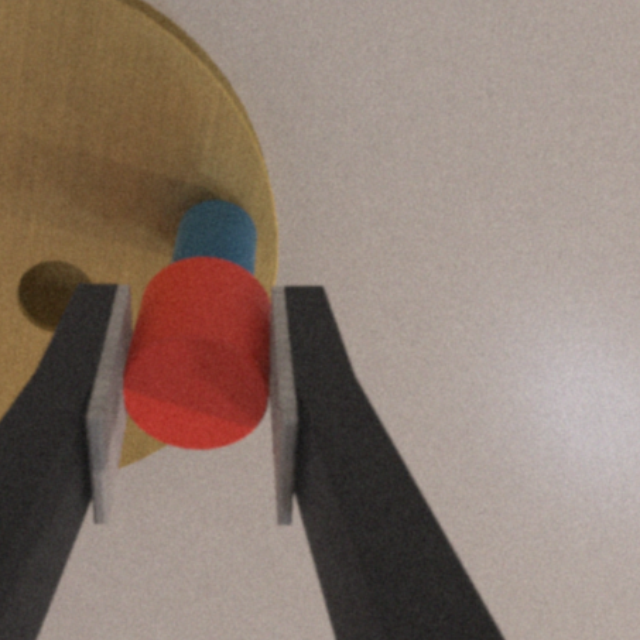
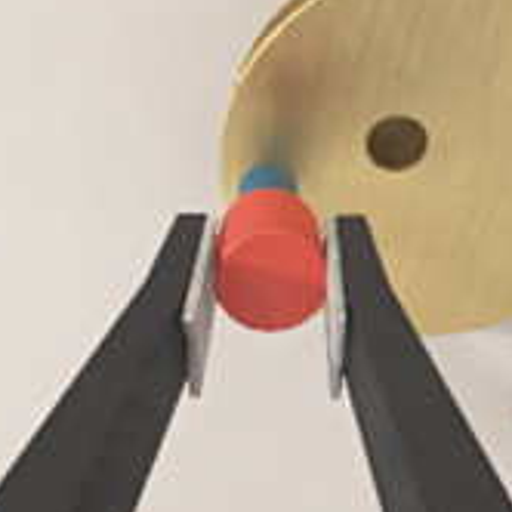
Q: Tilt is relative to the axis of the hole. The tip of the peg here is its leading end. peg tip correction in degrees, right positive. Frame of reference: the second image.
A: 5
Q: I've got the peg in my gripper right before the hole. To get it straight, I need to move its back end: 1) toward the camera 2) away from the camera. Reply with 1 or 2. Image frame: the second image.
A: 2
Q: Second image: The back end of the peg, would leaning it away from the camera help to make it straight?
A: Yes
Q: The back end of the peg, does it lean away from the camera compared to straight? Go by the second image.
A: No
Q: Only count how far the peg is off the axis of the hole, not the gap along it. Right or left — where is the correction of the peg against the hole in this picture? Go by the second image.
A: Right
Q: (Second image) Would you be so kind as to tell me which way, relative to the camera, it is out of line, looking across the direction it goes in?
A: Away from the camera
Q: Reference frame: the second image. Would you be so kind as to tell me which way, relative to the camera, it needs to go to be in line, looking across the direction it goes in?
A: Toward the camera
